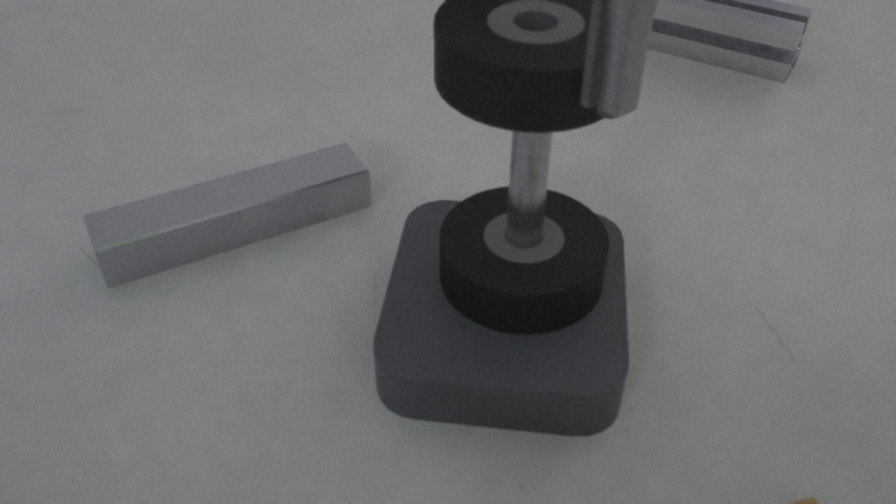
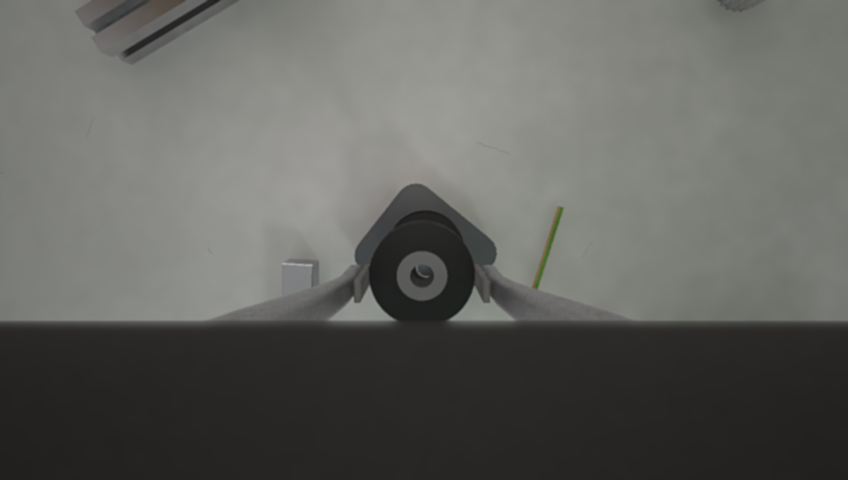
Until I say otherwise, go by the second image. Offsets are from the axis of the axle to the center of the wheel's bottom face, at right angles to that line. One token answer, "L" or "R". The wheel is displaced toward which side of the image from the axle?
L
